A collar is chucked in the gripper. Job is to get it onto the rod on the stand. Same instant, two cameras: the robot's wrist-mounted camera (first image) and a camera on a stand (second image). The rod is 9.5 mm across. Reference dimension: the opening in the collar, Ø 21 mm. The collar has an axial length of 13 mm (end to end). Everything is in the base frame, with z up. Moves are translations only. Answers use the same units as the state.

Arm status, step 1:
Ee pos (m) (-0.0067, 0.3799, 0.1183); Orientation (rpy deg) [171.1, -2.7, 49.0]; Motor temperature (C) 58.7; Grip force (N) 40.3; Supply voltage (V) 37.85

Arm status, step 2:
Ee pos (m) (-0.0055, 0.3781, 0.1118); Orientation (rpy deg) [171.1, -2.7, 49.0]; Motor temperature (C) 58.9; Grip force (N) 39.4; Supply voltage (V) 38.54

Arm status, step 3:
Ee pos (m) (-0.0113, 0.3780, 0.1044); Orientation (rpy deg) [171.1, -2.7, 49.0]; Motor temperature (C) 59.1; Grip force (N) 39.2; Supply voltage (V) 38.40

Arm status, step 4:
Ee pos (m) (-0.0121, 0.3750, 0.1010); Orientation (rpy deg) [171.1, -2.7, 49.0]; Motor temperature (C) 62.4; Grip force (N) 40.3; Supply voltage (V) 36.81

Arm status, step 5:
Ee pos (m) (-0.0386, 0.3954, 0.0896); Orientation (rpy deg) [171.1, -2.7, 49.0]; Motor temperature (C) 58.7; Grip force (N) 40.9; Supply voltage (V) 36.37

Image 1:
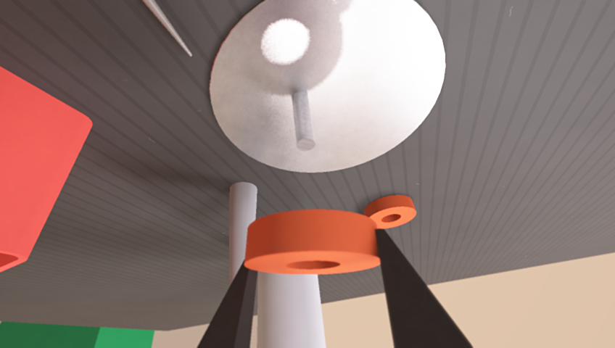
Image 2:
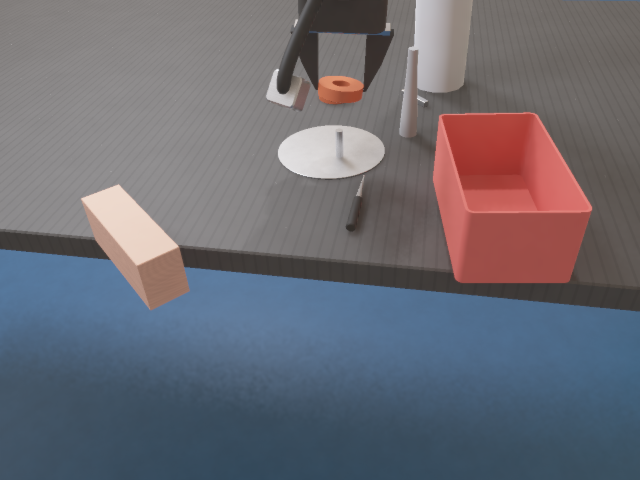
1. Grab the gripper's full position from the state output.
(-0.0386, 0.3954, 0.0896)
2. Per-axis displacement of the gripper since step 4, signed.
(-0.0265, 0.0204, -0.0114)
